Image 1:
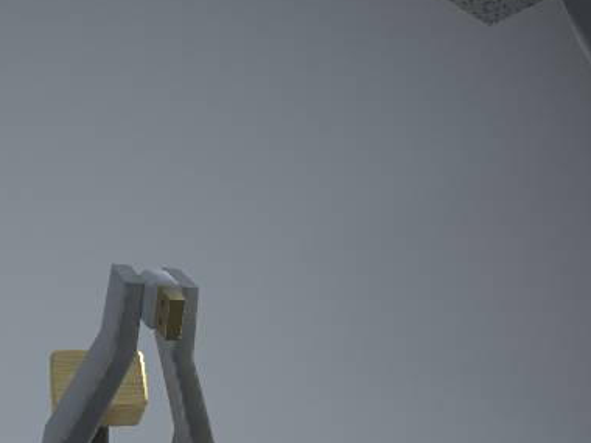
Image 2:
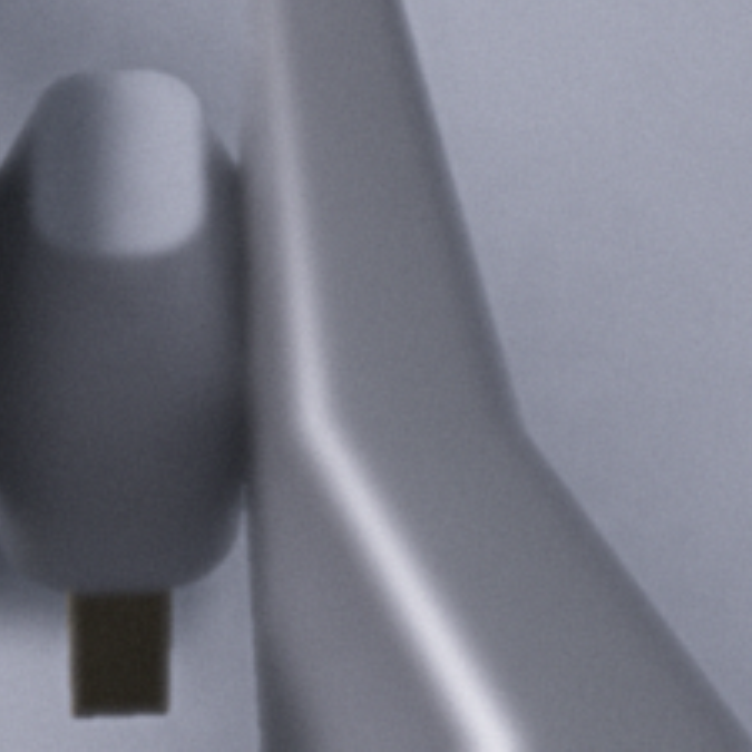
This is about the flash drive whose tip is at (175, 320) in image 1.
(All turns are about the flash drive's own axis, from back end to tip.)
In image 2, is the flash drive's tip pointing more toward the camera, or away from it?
away

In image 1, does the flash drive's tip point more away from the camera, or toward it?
toward

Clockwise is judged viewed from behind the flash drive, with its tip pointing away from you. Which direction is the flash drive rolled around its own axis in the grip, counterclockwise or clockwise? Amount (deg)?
0.0°

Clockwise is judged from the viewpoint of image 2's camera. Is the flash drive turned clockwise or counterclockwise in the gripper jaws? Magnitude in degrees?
0.0°

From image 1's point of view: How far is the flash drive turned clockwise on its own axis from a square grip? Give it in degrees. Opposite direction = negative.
0.0
